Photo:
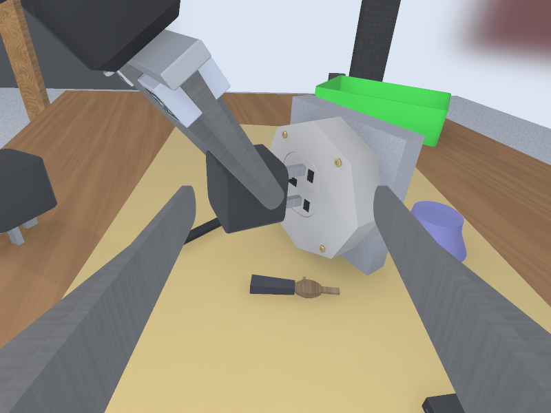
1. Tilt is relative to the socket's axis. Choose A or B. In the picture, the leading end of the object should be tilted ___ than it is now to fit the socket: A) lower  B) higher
B

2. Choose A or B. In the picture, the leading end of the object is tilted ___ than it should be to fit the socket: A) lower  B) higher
A

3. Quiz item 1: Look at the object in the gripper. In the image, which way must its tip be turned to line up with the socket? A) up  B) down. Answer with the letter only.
A

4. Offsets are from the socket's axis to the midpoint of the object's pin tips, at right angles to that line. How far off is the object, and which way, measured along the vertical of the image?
5.0 mm toward the top

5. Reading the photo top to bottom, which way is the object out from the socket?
Toward the top

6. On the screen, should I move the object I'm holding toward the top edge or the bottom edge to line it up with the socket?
bottom

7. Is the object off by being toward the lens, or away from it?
Toward the lens, 3.8 mm.

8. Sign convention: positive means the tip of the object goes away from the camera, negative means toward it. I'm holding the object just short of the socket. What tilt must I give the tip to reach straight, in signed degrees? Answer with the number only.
9
